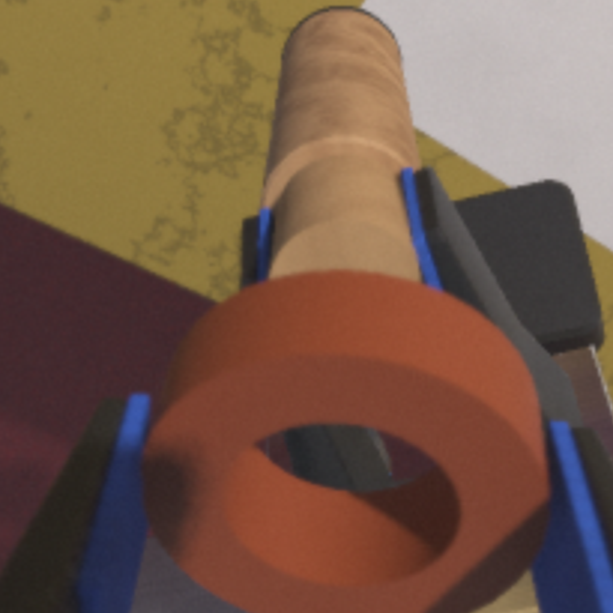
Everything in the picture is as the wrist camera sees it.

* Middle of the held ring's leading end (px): (349, 416)
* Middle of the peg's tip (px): (344, 287)
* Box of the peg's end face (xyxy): [269, 219, 420, 351]
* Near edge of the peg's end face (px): (343, 219)
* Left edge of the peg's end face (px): (268, 288)
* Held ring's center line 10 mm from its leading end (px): (341, 498)
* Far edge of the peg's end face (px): (345, 352)
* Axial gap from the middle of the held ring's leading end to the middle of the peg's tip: 25.7 mm
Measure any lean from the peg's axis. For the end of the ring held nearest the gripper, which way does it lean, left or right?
left
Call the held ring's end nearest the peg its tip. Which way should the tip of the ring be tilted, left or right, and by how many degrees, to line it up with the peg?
Left, 4.6 degrees
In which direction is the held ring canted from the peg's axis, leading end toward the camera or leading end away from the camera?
Toward
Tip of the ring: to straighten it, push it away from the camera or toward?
Away
